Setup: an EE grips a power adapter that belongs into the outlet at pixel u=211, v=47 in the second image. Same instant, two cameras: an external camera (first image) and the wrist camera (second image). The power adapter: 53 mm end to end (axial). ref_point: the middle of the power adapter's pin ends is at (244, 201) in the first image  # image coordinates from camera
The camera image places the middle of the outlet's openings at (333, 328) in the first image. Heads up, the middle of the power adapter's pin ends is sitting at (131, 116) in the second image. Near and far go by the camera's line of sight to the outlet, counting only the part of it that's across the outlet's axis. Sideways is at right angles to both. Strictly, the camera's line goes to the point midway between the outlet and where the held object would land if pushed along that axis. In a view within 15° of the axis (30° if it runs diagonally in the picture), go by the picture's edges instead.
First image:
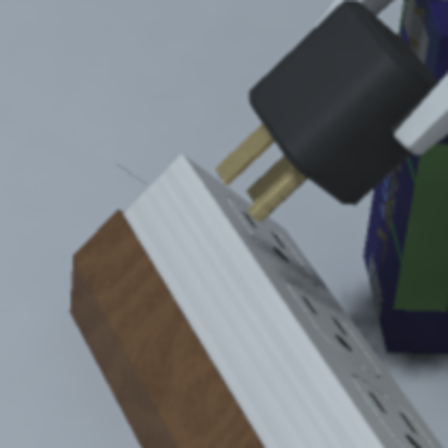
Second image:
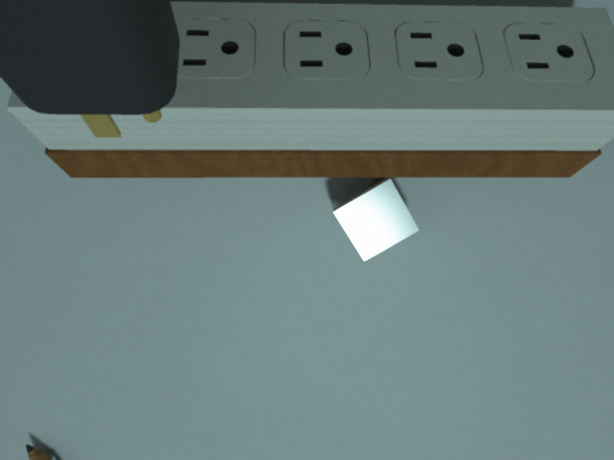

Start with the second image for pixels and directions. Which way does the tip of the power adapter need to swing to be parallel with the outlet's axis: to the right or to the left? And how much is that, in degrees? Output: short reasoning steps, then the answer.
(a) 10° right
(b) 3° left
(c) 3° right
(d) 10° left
Tip at (131, 116)
30 mm back along its center line: (83, 25)
If it were straight, that would be at (75, 25)
The difference has a component of 7.5 px to the right
At about 5.1 px/mm, that's 7.5 / 5.1 = 1.5 mm
Its back end leans asin(1.5 / 30) = 3° that way, so its tip points to the left
Final answer: c
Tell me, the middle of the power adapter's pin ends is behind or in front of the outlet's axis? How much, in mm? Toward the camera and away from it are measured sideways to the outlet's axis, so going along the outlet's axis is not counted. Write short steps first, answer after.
The second image: tip at (131, 116), outlet at (211, 47)
The first image: tip at (244, 201), outlet at (333, 328)
Let g be the gap along the axis, d the offset away from the second image's camera, and s the offset to the right in the second image
s ≈ -29.6 mm
In the second image it looks -13.4 mm out along the axis: 0.73 g + 0.68 d + 0.09 s = -13.4
In the first image it looks 6.4 mm out along the axis: 0.98 g + 0.17 d - 0.07 s = 6.4
Solving: g = 8.8 mm, d = -25.2 mm
Final answer: 25.2 mm in front
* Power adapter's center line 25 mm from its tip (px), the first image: (318, 132)
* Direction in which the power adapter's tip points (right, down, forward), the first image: [-0.68, 0.68, 0.26]
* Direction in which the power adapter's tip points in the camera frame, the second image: [-0.08, 0.36, 0.93]
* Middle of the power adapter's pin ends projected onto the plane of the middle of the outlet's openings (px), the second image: (142, 134)
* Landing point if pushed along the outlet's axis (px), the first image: (219, 226)
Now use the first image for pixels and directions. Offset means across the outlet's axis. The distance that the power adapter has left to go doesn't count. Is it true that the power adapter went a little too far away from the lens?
No
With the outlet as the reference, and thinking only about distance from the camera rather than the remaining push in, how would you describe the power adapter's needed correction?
Further from the camera
